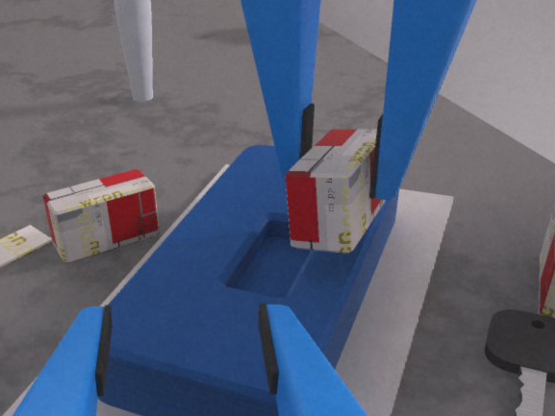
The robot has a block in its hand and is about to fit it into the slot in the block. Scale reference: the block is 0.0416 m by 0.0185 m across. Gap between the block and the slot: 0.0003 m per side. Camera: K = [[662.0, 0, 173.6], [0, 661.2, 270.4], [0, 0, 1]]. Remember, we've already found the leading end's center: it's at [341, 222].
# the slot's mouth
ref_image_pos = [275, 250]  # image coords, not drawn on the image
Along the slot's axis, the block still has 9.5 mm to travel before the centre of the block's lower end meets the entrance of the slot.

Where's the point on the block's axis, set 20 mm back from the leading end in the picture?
[338, 161]

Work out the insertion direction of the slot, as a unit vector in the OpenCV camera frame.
[0.08, 0.81, 0.57]

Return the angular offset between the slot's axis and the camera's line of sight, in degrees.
56°

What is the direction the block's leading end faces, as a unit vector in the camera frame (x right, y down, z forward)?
[0.15, 0.88, 0.45]

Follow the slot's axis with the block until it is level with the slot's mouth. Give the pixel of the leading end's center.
[339, 248]

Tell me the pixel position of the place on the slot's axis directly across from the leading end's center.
[275, 225]

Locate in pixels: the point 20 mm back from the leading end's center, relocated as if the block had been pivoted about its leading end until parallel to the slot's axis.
[345, 164]

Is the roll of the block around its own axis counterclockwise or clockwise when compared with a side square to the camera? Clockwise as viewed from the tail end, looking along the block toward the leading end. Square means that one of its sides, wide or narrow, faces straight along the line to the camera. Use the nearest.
clockwise

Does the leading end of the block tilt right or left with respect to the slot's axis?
right

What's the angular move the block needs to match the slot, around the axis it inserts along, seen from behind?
2 degrees counterclockwise

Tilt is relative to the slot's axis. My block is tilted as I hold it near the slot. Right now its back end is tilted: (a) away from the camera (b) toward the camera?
a
